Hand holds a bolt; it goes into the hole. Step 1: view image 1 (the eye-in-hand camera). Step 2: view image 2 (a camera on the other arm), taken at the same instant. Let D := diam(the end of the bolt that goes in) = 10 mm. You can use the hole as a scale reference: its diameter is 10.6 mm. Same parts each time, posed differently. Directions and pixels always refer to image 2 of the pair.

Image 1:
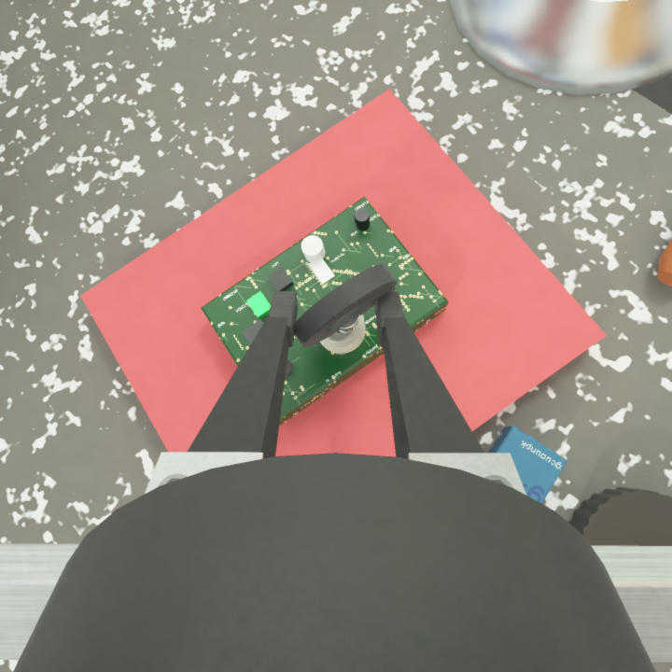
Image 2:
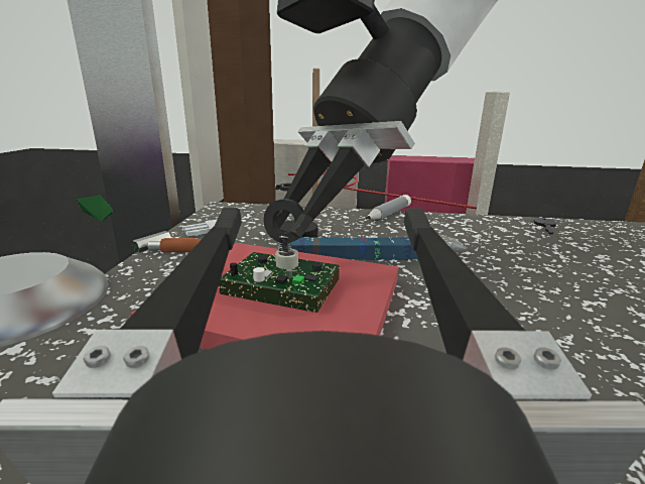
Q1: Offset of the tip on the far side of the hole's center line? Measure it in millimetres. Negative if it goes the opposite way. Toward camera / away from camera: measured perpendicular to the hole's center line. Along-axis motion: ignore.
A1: 1.1

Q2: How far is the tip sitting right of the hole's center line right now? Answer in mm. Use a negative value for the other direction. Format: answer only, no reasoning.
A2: -1.6

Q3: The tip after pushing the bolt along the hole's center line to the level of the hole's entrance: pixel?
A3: (284, 252)

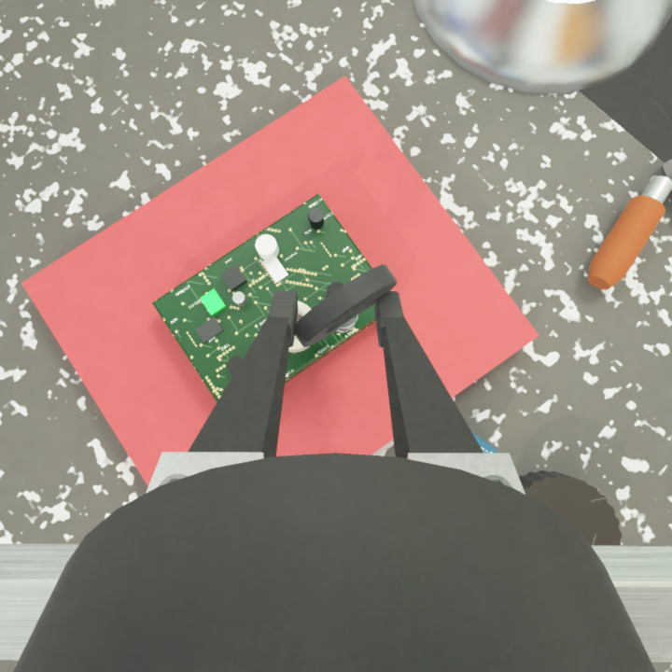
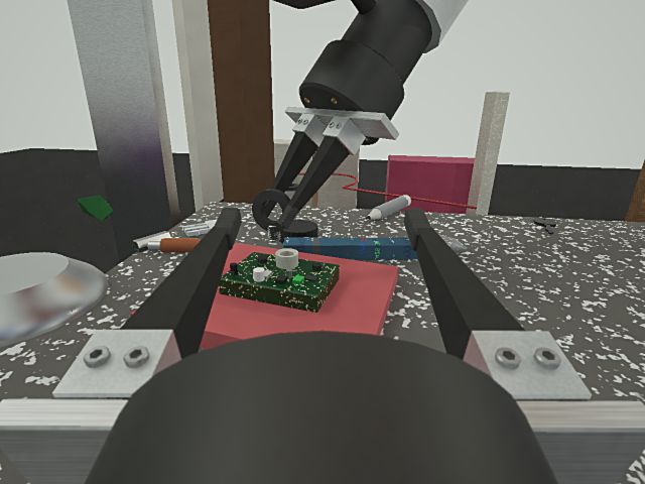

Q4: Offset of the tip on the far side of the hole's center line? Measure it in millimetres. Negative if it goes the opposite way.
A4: 13.9

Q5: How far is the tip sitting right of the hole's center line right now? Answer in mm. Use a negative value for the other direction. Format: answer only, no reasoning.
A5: -9.5

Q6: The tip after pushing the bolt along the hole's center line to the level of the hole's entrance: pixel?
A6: (274, 246)

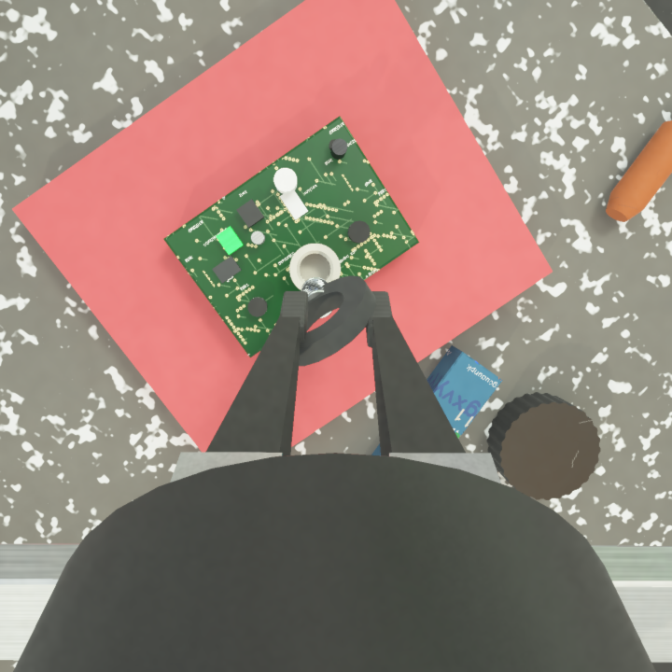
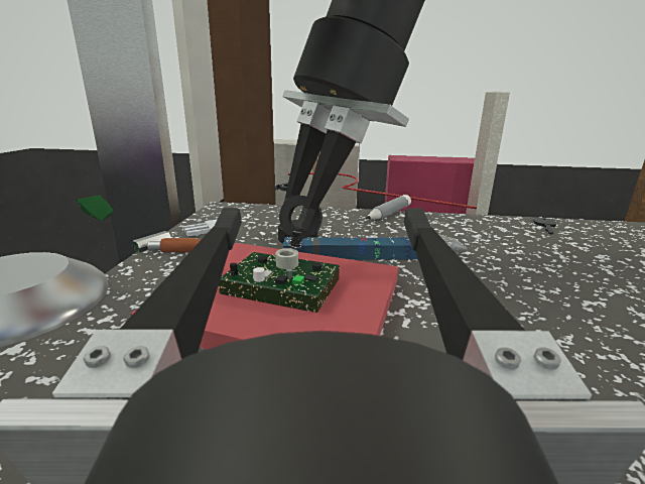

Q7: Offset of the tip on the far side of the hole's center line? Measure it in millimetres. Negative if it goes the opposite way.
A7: 3.8

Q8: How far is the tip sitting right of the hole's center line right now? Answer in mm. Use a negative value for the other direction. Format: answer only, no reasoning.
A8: 5.8

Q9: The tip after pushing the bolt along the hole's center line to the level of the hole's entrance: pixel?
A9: (294, 250)

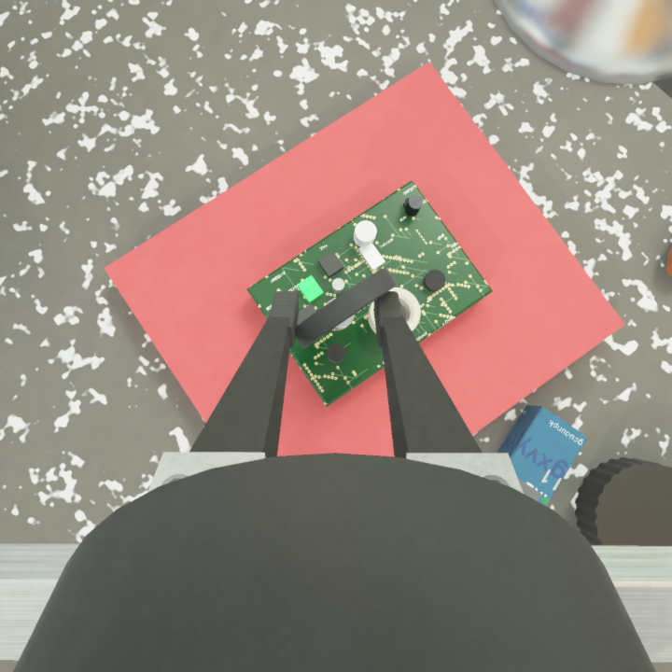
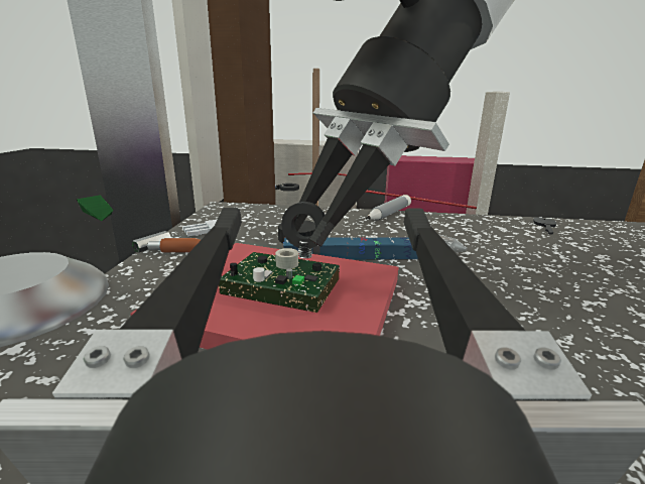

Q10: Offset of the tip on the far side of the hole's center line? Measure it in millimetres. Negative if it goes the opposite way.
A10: -16.3

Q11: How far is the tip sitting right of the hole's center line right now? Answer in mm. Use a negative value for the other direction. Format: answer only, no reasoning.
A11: 13.4

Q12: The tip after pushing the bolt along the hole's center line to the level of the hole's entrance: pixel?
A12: (305, 261)
